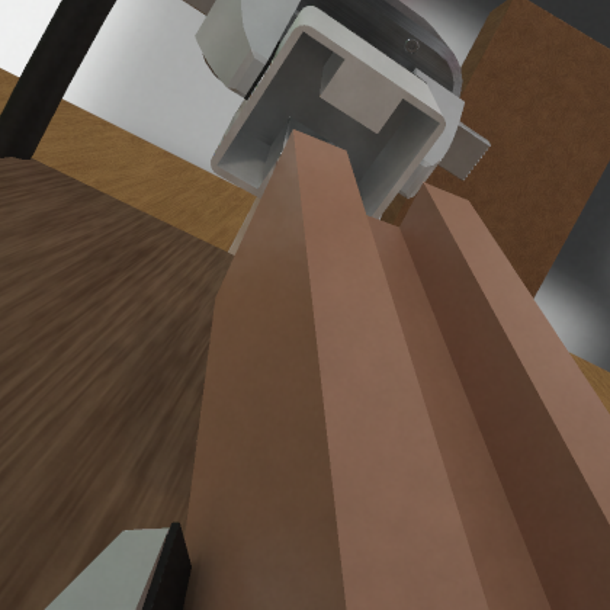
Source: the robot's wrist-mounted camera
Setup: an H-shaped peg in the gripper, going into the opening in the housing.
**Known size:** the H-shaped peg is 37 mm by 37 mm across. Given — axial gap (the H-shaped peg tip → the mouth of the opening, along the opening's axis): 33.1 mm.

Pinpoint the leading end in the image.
[344, 248]
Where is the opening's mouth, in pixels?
[329, 144]
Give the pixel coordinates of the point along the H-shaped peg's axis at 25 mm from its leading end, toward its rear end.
[360, 322]
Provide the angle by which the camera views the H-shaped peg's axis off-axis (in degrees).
29
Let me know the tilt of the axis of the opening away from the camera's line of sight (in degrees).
19
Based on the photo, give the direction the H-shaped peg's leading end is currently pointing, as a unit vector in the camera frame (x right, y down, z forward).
[-0.22, -0.40, 0.89]
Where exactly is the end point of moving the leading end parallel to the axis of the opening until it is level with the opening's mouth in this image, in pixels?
[343, 184]
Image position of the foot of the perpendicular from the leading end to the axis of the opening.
[326, 200]
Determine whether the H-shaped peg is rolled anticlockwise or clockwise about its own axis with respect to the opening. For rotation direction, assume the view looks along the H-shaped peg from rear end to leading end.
Anticlockwise
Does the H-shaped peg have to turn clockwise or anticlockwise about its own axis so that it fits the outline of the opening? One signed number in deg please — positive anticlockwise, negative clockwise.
-8
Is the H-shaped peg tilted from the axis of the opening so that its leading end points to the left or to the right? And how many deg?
6° left
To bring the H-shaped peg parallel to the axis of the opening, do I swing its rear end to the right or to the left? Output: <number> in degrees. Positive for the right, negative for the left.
-6
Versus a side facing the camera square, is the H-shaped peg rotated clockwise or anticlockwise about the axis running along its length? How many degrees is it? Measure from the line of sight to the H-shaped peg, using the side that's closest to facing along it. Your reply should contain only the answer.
36° clockwise
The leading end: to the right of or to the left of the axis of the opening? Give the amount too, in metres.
0.0034 m right
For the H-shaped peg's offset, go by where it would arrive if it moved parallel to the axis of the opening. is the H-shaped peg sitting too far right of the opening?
yes
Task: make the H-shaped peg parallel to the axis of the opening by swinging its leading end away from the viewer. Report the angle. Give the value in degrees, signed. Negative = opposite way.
1
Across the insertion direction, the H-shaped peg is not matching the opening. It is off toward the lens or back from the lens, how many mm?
Back from the lens, 10.0 mm.
